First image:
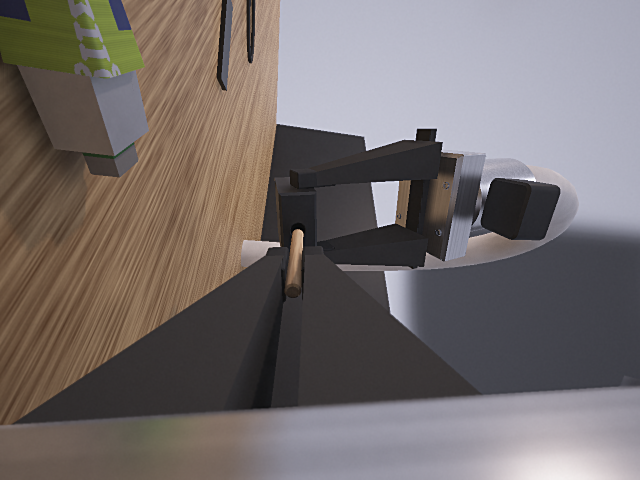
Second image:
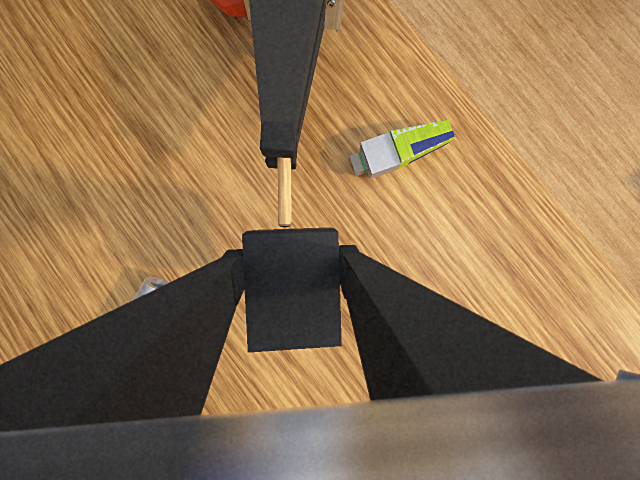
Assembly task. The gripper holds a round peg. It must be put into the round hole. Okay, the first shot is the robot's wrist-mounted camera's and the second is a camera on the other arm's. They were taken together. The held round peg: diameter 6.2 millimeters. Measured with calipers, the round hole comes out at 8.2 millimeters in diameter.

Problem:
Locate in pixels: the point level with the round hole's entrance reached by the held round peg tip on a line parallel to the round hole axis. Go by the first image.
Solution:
x=297, y=233
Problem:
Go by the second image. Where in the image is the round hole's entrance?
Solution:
x=288, y=229
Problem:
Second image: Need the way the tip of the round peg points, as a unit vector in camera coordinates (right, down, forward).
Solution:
[0.03, 1.00, -0.09]
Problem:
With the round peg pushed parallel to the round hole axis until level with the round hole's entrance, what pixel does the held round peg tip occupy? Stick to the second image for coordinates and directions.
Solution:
x=285, y=229
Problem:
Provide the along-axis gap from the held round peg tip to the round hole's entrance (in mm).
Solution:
1.2 mm
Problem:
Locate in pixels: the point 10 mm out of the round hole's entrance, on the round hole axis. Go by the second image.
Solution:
x=287, y=207
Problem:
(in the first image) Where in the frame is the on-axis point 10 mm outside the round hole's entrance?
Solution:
x=300, y=236
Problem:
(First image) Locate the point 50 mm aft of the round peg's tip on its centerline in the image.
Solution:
x=294, y=276
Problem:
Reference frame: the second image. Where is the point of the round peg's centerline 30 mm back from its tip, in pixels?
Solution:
x=284, y=163
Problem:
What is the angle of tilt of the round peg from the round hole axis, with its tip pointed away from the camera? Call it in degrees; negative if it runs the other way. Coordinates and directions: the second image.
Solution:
-8
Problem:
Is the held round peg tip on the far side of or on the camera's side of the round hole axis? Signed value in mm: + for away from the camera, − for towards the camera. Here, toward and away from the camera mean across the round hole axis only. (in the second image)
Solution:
+0.3
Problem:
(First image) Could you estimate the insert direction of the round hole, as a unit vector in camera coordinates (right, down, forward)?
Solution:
[-0.21, -0.36, 0.91]
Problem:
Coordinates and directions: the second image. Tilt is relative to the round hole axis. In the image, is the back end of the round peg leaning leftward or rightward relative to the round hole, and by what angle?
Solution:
Rightward, 2°
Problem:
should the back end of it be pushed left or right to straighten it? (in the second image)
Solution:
left
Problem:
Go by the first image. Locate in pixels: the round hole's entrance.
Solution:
x=297, y=230
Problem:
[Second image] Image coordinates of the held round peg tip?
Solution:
x=284, y=226
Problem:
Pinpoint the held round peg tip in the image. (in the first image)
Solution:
x=297, y=233
